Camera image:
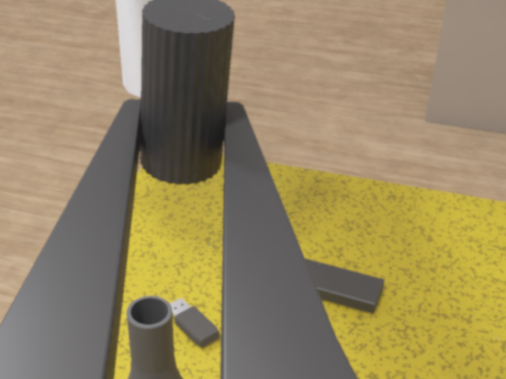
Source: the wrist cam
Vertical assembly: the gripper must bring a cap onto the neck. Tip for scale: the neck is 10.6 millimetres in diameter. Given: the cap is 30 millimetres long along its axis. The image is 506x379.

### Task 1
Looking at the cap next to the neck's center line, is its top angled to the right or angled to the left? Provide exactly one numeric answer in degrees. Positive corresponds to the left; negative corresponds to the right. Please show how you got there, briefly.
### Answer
Lower end at x=180, y=160
20 mm back along its center line: x=185, y=65
If it were straight, that would be at x=177, y=65
The difference has a component of 8.3 px to the right
At about 5.78 px/mm, that's 8.3 / 5.78 = 1.4 mm
Its top leans asin(1.4 / 20) = 4° that way, so its lower end points to the left
So: -4

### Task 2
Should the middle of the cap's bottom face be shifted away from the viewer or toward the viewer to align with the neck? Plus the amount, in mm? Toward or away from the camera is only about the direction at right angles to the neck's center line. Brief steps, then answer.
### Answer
Lower end at x=180, y=160, neck at x=149, y=311
Gap along the axis ≈ 44.9 mm
Pushed straight on, it lands at x=186, y=328
Its miss has a component of 19.2 px toward the viewer
Scale that way ≈ 3.19 px/mm
Offset = 19.2 / 3.19 = 6.0 mm
So: Away, 6.0 mm

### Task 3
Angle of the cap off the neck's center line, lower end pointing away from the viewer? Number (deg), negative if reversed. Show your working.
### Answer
If it were straight, the cap would be seen about 56° from end-on
It's seen about 55° from end-on
Its top leans 56 - 55 = 1° toward the viewer, so its lower end points away from the viewer
So: 1
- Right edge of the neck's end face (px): x=172, y=309
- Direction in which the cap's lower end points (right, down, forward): [-0.04, 0.78, 0.62]
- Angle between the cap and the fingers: 100°
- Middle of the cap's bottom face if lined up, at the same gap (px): x=136, y=145
